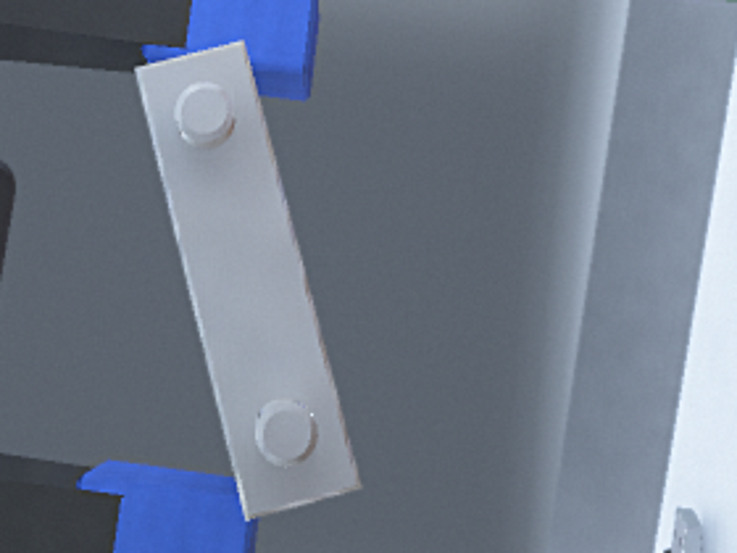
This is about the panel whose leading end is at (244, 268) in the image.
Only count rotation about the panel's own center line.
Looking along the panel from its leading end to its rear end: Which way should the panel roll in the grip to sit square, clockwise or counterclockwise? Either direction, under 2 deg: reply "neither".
clockwise

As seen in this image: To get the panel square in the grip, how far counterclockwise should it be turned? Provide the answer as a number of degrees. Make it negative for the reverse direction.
-22

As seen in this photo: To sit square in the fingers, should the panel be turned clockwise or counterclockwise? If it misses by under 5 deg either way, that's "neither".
clockwise

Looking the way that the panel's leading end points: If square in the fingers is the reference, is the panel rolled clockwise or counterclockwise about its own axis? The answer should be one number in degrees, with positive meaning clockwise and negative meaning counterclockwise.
22
